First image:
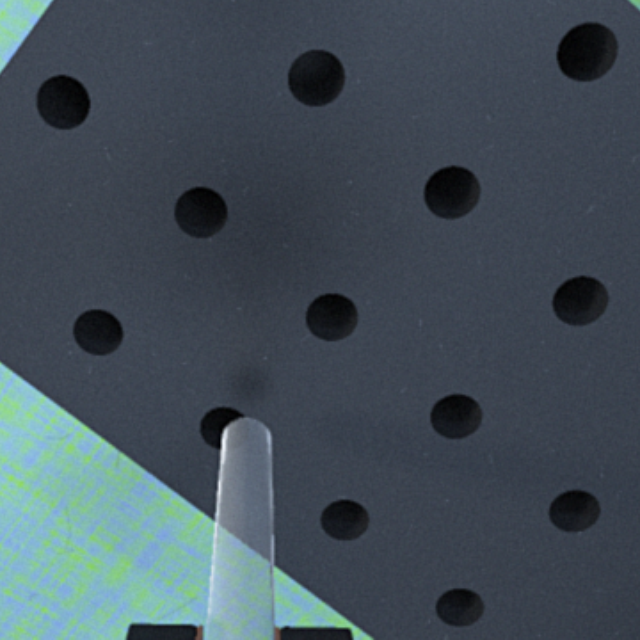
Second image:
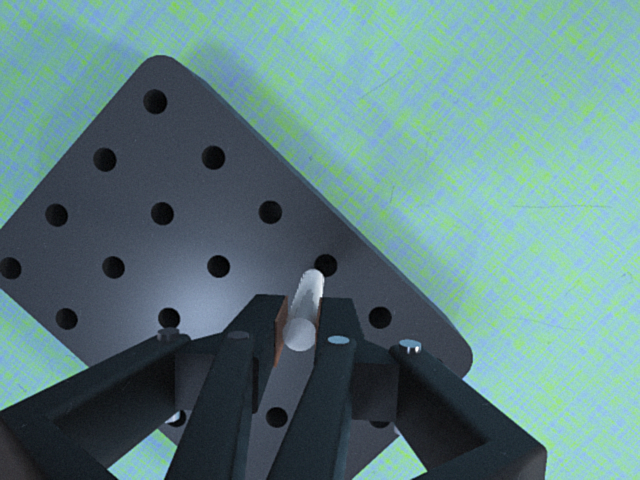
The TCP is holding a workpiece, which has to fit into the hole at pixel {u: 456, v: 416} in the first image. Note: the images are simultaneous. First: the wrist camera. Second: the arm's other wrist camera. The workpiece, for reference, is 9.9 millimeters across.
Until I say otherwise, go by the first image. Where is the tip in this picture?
(247, 437)
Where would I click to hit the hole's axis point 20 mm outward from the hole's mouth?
(480, 472)
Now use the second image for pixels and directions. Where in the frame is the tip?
(312, 279)
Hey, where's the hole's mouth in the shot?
(218, 266)
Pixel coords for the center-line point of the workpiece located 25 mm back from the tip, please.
(309, 294)
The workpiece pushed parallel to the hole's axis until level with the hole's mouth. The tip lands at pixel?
(313, 274)
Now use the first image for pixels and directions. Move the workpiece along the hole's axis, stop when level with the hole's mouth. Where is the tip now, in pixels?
(247, 410)
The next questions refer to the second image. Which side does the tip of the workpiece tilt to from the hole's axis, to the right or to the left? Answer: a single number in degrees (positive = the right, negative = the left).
0
